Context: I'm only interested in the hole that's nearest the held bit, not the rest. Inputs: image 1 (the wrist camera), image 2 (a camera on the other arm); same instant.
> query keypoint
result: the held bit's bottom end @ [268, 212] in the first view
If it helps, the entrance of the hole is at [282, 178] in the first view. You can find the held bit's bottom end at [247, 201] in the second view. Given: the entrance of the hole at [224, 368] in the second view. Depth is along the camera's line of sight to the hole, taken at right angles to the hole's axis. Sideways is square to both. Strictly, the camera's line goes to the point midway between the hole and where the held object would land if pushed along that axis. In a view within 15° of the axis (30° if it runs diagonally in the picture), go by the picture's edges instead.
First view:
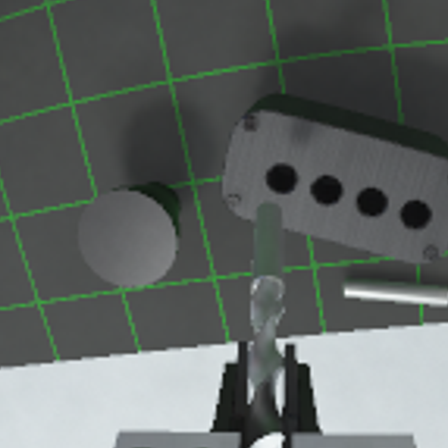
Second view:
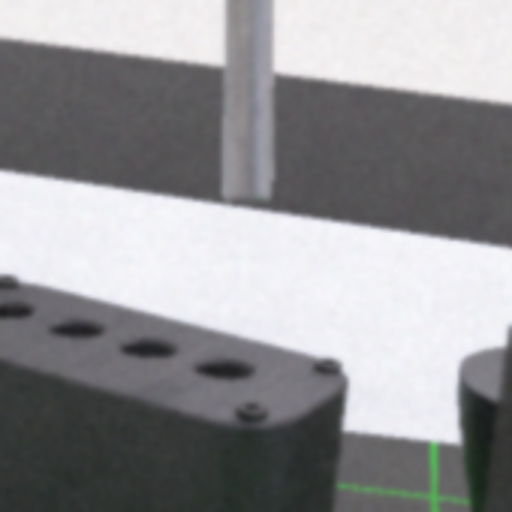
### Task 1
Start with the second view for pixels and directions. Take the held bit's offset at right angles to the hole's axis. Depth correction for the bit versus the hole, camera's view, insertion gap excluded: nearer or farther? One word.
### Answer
nearer

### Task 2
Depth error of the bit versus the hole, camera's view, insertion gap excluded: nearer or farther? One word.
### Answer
farther

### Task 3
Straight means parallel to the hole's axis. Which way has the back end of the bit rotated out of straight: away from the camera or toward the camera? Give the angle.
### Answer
Away from the camera, 10°

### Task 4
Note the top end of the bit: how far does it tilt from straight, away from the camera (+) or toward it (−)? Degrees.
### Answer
10°

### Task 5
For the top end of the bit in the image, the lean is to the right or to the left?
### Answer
left

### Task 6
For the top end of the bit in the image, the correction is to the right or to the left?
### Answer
right
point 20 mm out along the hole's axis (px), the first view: [274, 196]
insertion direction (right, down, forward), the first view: [0.13, -0.53, 0.84]
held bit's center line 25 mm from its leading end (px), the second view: [249, 33]
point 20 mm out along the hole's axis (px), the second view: [234, 246]
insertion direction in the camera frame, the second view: [-0.08, 0.92, 0.38]
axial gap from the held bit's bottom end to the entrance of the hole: 26.7 mm
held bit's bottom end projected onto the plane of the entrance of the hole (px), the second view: [233, 364]
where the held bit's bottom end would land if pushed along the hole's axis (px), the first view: [279, 187]
